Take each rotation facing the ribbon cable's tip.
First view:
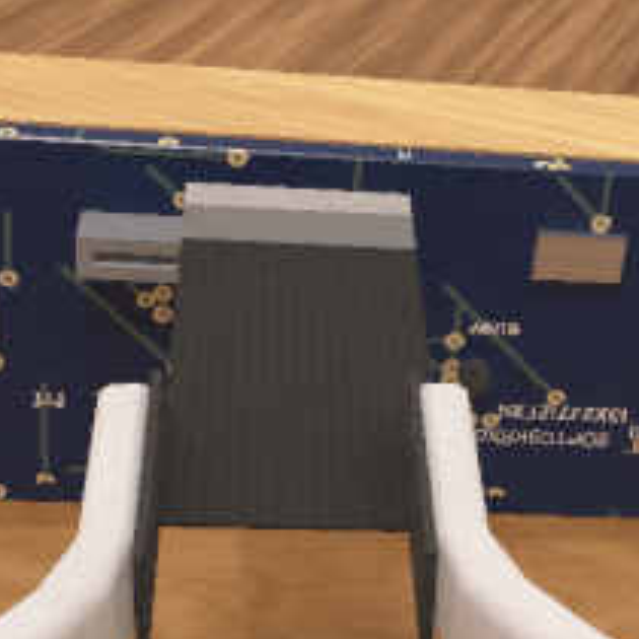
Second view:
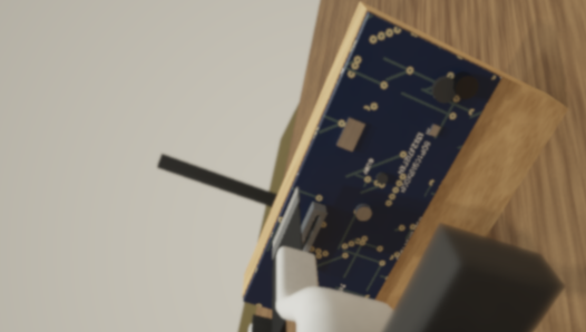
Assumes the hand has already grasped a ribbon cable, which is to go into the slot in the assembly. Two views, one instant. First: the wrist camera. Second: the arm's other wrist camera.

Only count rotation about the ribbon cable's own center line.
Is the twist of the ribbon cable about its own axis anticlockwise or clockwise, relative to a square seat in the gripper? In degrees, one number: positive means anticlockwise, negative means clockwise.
3
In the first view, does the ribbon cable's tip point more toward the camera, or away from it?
Away
